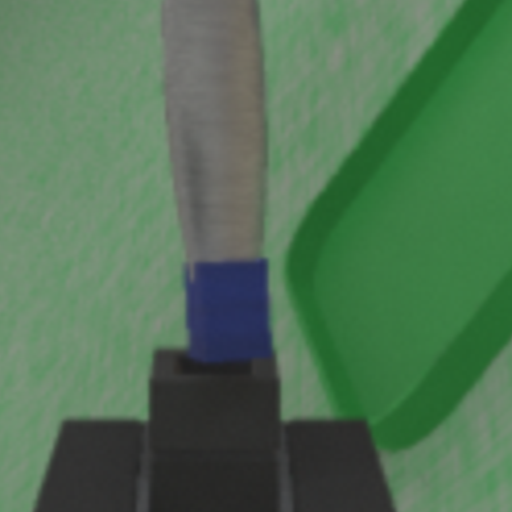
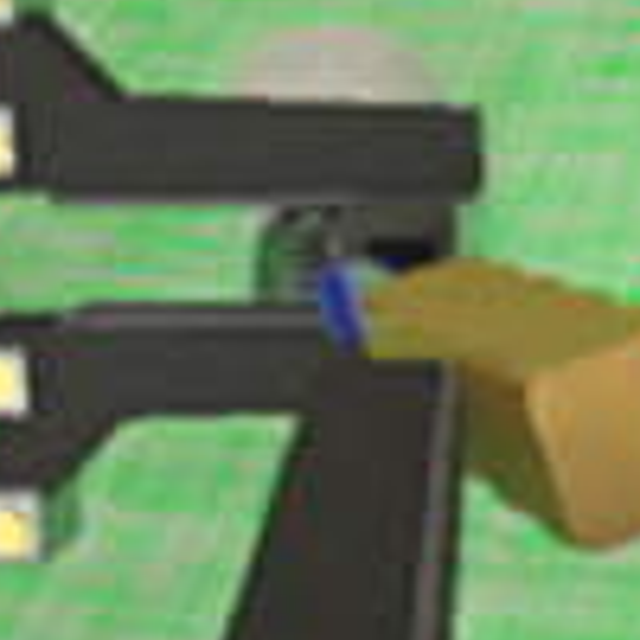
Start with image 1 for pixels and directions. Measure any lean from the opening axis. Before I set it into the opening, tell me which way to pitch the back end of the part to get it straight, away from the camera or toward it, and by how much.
Toward the camera by 10.2°
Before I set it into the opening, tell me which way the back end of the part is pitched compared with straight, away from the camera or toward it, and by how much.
Away from the camera by 10.2°
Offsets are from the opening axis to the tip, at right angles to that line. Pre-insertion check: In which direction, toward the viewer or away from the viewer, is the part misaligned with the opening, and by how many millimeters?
Toward the viewer, 5.0 mm
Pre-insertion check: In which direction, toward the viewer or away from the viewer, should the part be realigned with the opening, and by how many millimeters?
Away from the viewer, 5.0 mm
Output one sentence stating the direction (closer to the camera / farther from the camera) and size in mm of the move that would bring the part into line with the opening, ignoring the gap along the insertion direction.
Move it 5.0 mm farther from the camera.
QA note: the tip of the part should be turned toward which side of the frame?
Left
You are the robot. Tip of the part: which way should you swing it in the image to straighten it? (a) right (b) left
b
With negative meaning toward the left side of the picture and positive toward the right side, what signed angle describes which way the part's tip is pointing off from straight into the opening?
+3.1°
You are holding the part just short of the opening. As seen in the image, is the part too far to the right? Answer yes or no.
Yes
